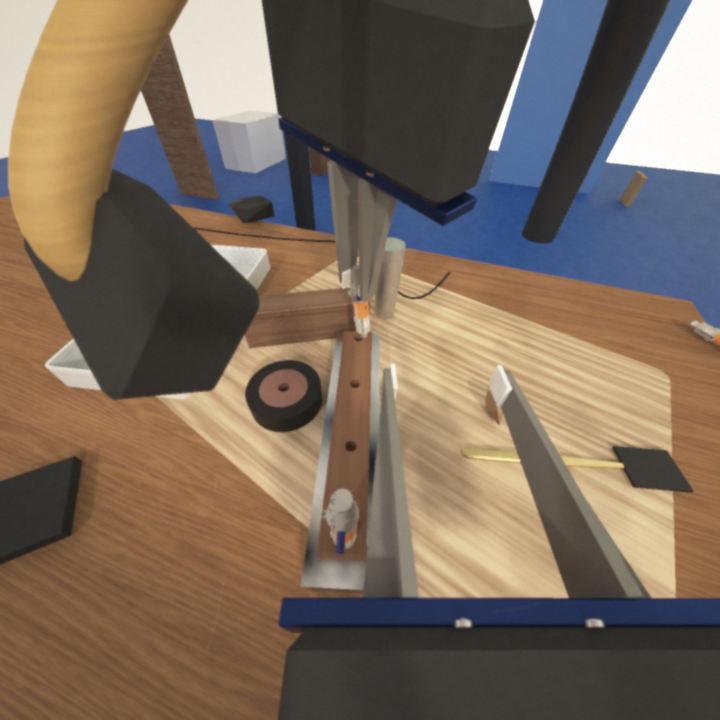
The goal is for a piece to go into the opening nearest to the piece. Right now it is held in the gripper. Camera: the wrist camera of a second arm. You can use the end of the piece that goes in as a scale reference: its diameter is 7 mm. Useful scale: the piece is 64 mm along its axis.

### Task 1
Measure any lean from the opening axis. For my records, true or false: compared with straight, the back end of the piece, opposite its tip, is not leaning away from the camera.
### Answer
False

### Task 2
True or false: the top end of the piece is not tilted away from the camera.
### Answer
False

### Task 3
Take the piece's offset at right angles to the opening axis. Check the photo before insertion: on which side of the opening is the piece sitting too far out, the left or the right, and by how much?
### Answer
The right, 4.8 mm

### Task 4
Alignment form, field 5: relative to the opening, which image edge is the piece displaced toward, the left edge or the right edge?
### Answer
Right edge

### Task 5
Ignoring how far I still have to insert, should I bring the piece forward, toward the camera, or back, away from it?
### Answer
I should bring it forward.

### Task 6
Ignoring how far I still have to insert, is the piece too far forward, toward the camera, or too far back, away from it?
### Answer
It's too far back.

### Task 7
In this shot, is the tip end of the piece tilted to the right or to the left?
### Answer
It's tilted to the right.

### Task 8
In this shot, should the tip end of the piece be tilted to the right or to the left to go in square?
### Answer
It should be tilted to the left.
